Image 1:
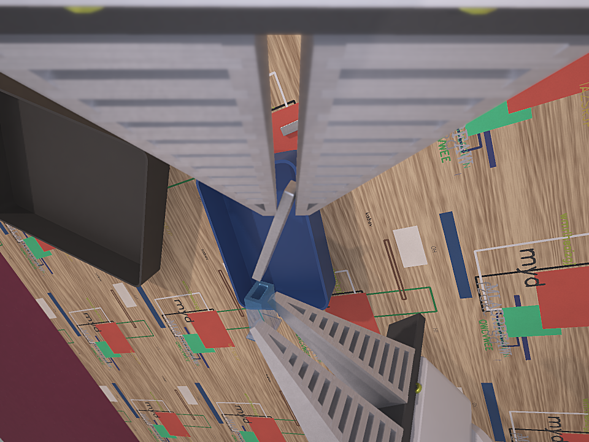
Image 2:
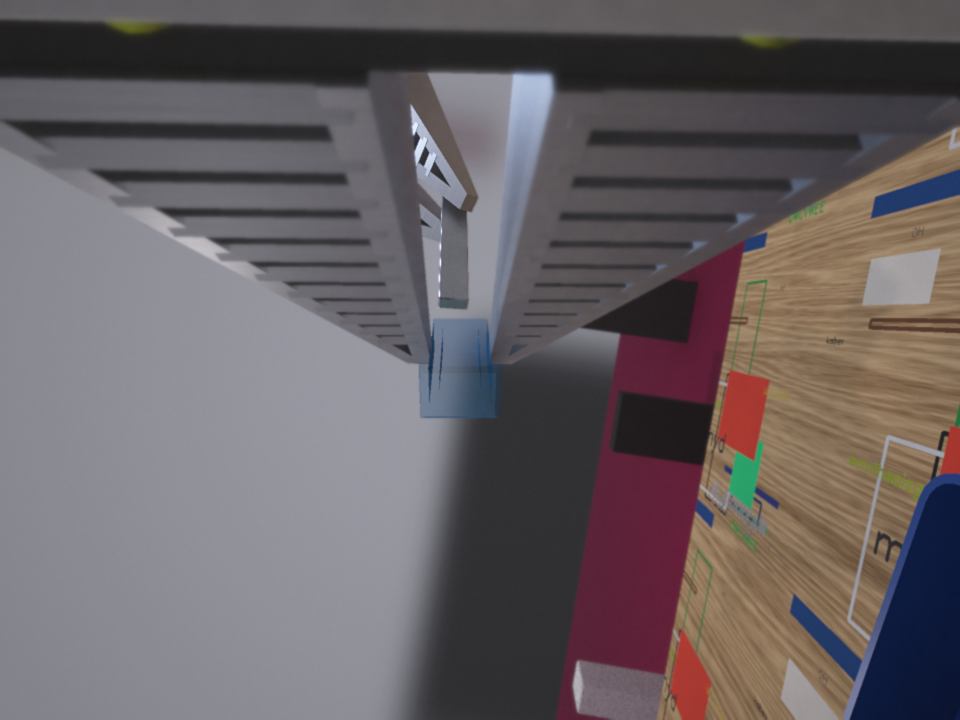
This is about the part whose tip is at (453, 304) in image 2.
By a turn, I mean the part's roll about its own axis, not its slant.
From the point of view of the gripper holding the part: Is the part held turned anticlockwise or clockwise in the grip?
Clockwise
